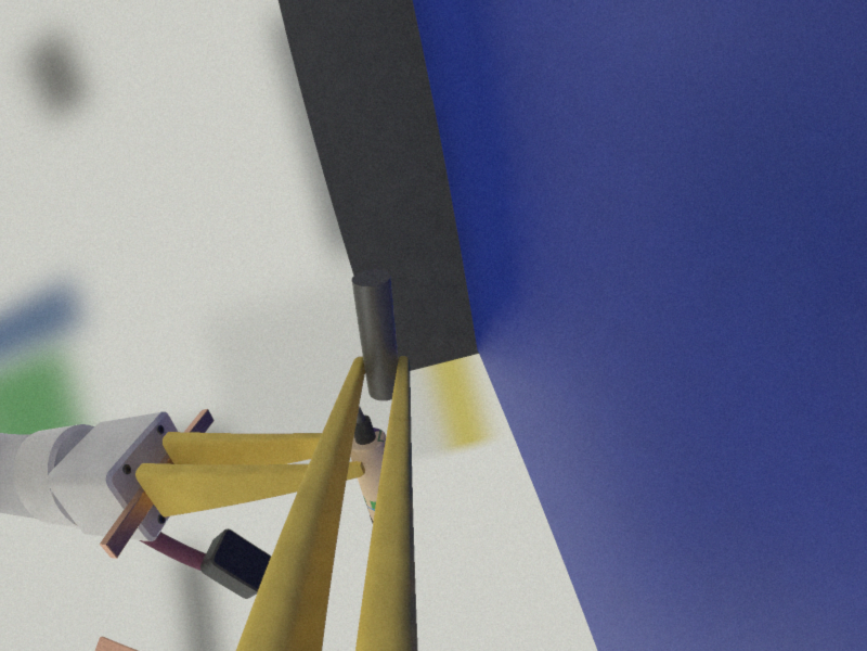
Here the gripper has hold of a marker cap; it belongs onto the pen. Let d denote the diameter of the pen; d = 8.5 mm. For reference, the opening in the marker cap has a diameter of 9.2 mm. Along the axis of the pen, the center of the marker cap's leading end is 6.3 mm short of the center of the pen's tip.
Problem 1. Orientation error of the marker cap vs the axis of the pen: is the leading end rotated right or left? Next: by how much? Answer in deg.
Left, 4°
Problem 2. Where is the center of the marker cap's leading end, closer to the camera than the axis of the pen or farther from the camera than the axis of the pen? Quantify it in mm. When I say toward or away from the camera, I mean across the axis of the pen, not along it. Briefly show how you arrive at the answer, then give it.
Leading end at (384, 390), pen at (357, 407)
Gap along the axis ≈ 6.3 mm
Pushed straight on, it lands at (388, 404)
Its miss has a component of 4.3 px closer to the camera
Scale that way ≈ 1.36 px/mm
Offset = 4.3 / 1.36 = 3.2 mm
Answer: Closer, 3.2 mm
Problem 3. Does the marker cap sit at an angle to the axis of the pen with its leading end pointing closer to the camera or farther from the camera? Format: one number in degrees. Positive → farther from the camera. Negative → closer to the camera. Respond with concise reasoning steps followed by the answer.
If it were straight, the marker cap would be seen about 61° from end-on
It's seen about 50° from end-on
Its back end leans 61 - 50 = 11° closer to the camera, so its leading end points farther from the camera
Answer: +11
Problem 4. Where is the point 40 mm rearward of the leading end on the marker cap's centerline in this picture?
(372, 295)
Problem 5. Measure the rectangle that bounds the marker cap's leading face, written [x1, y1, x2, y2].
[368, 380, 401, 401]
